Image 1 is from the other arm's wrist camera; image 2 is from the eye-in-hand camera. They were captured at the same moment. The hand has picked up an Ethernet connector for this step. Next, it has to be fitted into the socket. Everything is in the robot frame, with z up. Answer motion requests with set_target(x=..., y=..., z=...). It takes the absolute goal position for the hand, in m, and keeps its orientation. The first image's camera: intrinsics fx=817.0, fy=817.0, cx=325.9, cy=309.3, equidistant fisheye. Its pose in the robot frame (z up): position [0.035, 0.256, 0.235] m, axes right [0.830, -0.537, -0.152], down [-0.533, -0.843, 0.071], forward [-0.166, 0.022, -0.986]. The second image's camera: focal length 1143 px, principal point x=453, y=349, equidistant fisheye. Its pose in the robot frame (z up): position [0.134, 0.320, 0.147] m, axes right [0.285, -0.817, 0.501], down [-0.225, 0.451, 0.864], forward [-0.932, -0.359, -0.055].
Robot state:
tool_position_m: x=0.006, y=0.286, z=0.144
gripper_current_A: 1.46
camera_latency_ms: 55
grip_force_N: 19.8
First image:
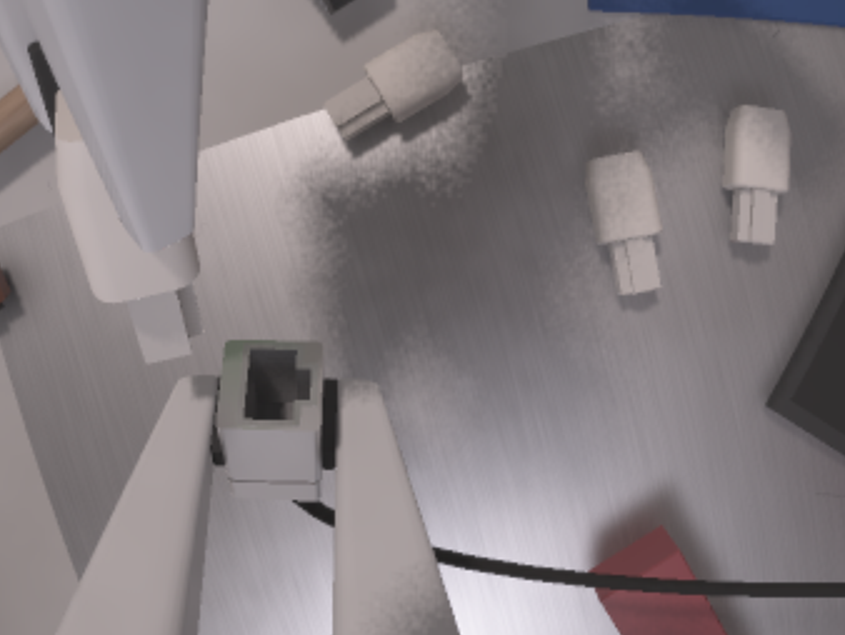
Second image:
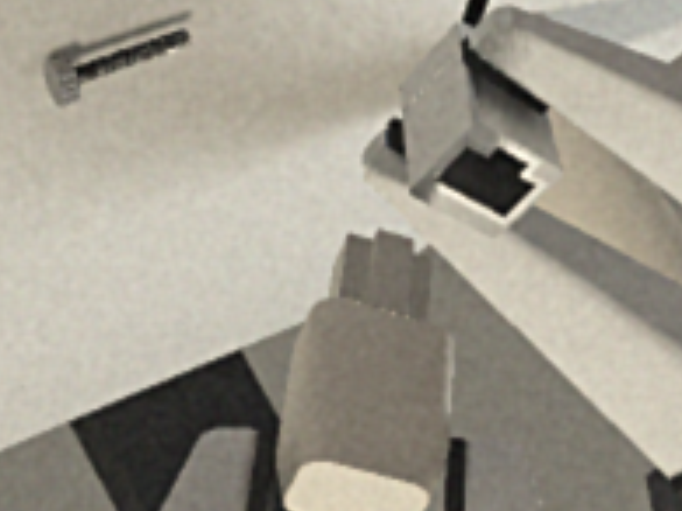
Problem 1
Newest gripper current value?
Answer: 1.46 A
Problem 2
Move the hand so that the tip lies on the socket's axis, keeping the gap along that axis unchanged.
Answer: set_target(x=0.017, y=0.274, z=0.146)
